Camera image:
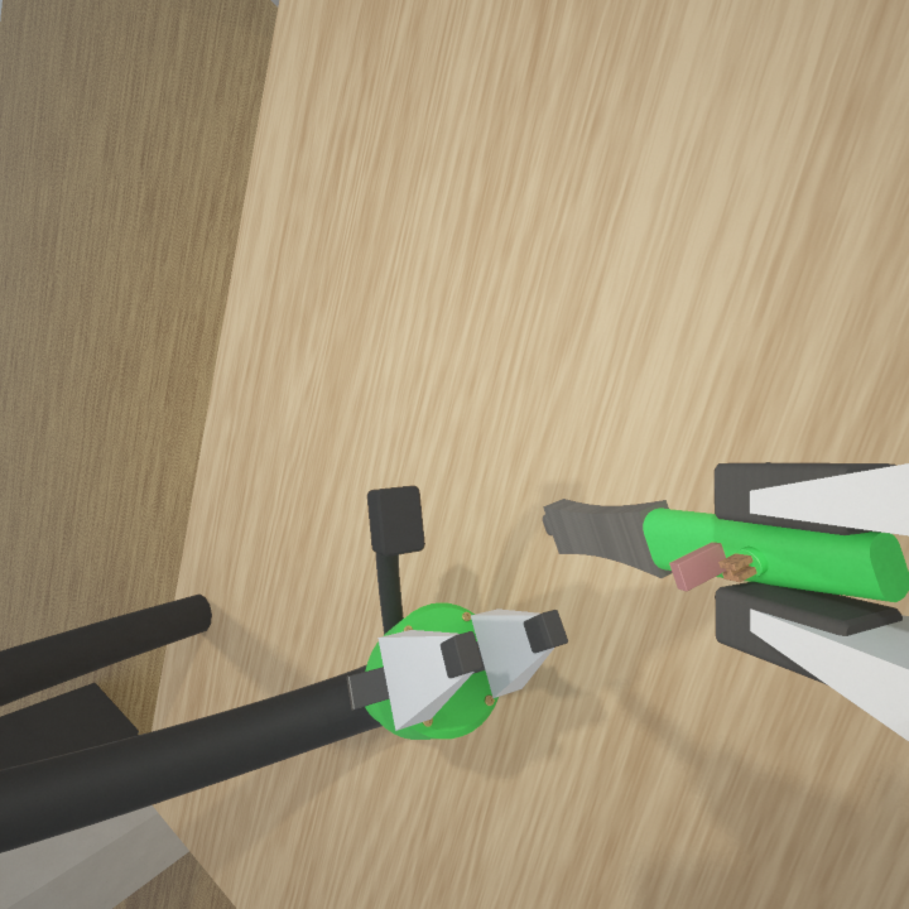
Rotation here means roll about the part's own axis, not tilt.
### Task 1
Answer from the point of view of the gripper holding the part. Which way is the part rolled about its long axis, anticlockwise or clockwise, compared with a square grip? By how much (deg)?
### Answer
18° anticlockwise
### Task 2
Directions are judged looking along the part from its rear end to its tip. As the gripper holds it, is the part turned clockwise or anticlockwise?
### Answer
anticlockwise
